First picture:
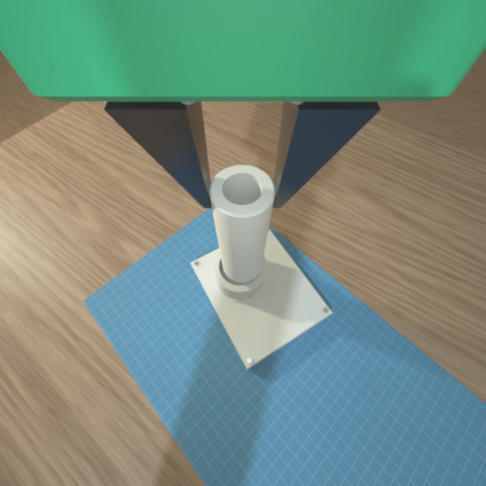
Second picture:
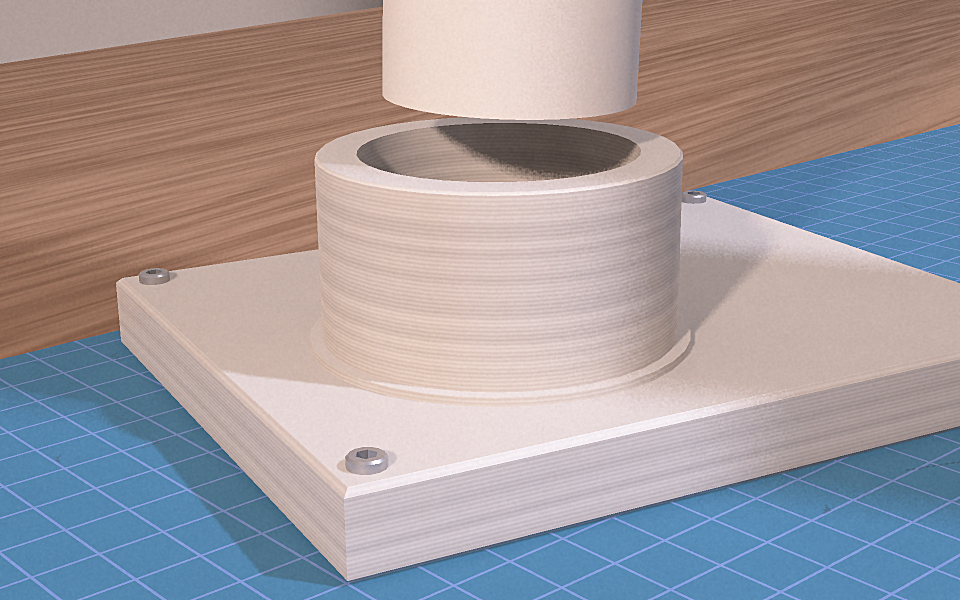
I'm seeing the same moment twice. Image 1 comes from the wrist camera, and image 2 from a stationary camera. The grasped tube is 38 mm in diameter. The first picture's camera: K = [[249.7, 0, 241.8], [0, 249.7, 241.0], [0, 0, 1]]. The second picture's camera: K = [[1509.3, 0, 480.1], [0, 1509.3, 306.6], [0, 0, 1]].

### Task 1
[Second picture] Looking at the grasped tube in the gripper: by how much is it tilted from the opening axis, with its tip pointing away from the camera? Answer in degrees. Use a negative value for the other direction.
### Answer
0

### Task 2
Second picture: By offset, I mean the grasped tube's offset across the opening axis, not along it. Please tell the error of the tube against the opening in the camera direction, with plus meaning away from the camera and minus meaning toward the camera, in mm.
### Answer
+2 mm

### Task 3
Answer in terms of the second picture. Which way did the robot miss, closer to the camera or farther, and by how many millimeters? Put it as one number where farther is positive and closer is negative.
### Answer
+2 mm

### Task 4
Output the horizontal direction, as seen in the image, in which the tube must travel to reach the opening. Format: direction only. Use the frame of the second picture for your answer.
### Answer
left

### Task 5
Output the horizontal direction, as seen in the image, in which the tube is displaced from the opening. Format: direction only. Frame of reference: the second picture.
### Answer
right
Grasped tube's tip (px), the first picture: [242, 263]
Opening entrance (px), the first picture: [240, 265]
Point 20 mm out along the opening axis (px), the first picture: [239, 256]
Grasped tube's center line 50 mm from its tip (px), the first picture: [242, 240]
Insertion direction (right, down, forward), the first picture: [0.00, 0.49, 0.87]
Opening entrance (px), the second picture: [498, 149]
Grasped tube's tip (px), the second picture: [509, 95]
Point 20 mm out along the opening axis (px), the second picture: [497, 14]
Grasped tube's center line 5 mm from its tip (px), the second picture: [510, 62]
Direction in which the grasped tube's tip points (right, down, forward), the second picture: [-0.03, 0.95, 0.31]
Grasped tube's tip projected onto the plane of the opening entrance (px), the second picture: [509, 146]
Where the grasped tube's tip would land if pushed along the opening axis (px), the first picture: [242, 266]
